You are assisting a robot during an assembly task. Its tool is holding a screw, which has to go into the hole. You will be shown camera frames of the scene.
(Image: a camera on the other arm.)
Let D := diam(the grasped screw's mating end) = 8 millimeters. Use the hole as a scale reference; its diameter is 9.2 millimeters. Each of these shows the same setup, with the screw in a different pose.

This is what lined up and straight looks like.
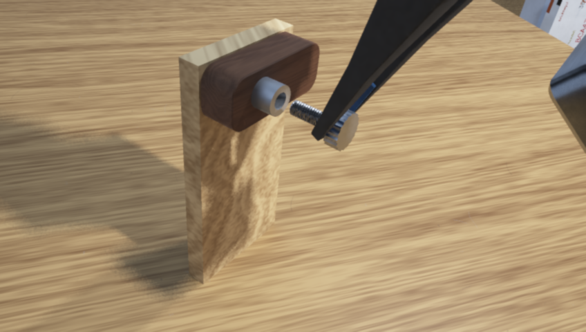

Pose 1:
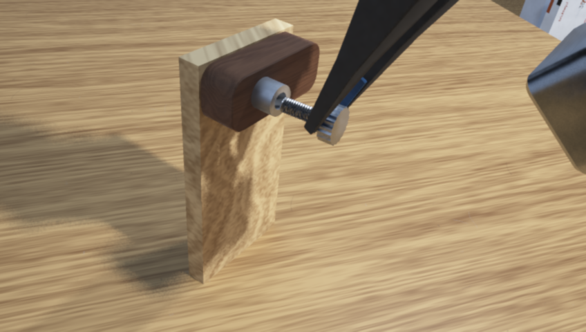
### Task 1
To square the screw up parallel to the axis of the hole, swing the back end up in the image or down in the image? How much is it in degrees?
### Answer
down, 3 degrees
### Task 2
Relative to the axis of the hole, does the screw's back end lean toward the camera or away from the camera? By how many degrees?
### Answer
away, 4 degrees
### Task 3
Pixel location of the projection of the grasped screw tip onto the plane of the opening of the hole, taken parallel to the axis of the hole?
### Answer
[278, 102]

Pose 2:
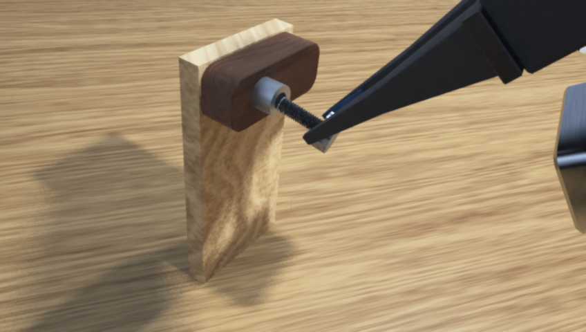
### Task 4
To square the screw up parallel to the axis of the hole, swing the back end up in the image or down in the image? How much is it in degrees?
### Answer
up, 7 degrees
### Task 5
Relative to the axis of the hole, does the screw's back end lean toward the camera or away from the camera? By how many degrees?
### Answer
away, 16 degrees
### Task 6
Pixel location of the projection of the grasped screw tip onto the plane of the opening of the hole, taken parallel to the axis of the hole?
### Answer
[277, 102]

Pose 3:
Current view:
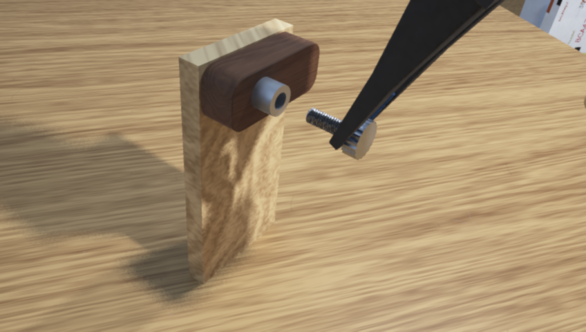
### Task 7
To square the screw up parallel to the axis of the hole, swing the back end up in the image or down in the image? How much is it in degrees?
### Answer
0 degrees
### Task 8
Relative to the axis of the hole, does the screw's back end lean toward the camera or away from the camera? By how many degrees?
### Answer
0 degrees
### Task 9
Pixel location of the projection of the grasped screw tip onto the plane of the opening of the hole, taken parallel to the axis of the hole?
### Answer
[280, 101]

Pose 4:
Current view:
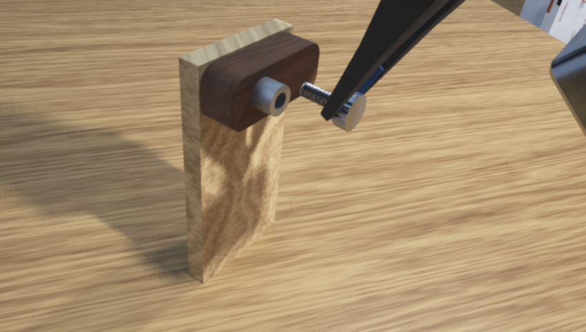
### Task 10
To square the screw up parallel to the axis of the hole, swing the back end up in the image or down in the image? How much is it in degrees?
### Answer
up, 2 degrees
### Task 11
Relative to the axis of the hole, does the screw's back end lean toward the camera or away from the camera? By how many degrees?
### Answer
0 degrees
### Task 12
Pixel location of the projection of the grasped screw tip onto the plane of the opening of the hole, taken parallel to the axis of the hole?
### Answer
[296, 85]

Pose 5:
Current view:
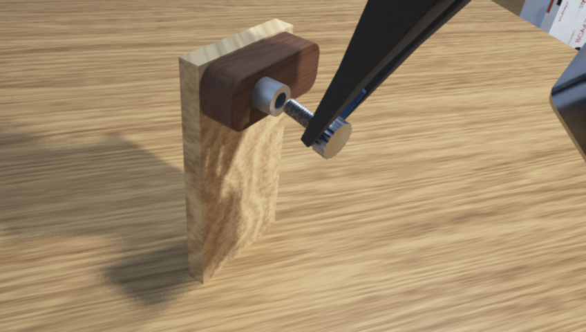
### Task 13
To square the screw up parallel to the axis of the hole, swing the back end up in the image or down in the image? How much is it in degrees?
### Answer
up, 10 degrees
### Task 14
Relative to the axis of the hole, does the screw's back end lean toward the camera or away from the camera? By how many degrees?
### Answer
toward, 1 degree
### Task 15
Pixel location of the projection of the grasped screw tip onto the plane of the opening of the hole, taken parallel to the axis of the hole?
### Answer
[270, 97]

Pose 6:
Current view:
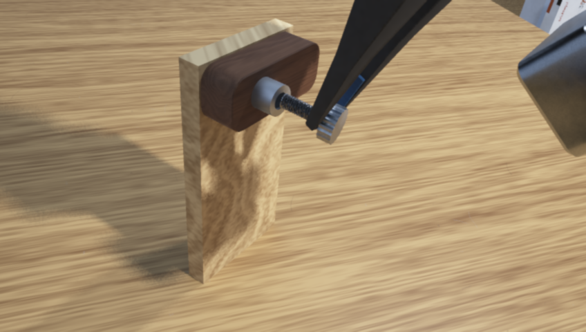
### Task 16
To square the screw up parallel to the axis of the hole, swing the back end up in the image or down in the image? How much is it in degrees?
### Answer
up, 1 degree
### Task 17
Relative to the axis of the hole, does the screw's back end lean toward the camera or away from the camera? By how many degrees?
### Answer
away, 11 degrees
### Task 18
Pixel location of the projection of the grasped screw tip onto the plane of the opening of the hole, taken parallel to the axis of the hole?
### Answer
[282, 99]
